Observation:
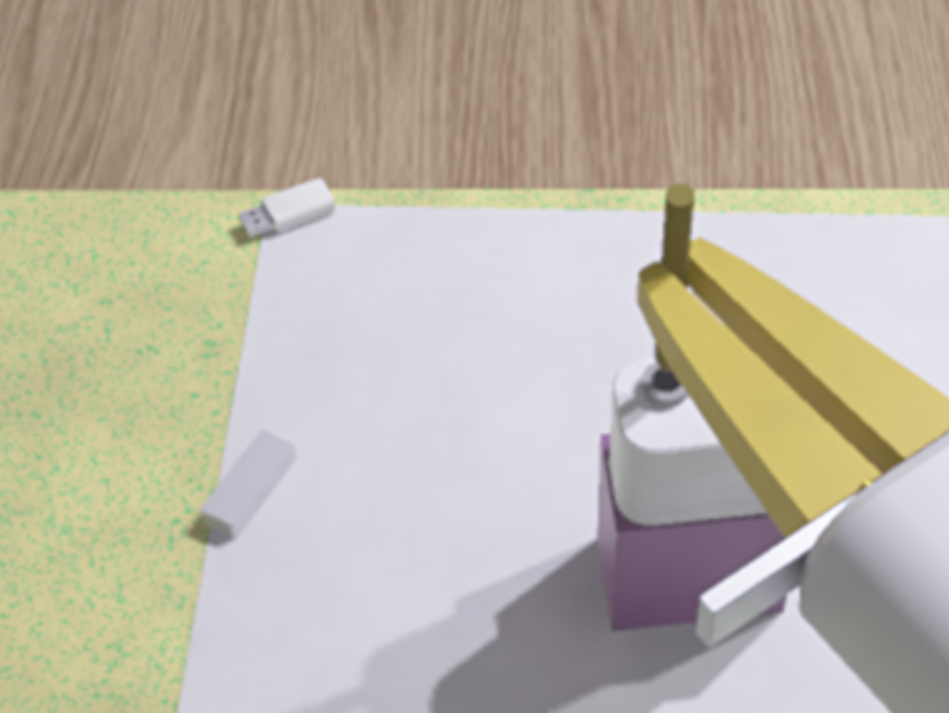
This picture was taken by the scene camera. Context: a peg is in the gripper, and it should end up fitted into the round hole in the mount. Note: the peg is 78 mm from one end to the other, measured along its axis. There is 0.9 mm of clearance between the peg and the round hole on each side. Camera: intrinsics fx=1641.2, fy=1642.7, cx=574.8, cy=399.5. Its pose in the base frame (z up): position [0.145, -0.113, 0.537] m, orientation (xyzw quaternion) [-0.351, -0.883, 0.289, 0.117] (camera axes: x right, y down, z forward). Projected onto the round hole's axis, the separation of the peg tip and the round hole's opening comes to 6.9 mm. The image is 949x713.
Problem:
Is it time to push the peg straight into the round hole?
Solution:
Yes. It's lined up and straight, so slide it straight in.
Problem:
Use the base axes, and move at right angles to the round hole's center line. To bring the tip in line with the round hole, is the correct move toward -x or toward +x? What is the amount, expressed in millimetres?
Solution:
+x, 0.1 mm
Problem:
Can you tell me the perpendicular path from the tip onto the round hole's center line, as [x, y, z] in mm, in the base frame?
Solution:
[0.1, 0.5, 0.0]
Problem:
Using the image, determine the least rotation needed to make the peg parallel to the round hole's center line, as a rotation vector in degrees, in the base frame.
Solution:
[0, 0, 0]
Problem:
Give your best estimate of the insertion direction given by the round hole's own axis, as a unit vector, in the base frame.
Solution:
[0.00, 0.00, -1.00]
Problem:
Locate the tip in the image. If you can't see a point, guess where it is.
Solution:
x=666, y=365
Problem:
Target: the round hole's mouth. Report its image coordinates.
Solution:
x=666, y=379
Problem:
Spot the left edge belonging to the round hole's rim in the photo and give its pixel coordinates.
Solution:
x=650, y=378
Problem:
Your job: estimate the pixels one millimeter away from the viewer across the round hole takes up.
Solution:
2.5
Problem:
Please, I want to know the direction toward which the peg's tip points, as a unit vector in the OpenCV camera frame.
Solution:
[-0.01, 0.59, 0.80]
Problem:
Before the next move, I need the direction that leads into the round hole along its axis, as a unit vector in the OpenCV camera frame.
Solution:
[0.00, 0.59, 0.81]
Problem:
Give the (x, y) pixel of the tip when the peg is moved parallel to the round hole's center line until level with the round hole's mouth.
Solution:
x=665, y=378
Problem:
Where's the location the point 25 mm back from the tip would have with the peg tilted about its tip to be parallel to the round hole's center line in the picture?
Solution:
x=670, y=315
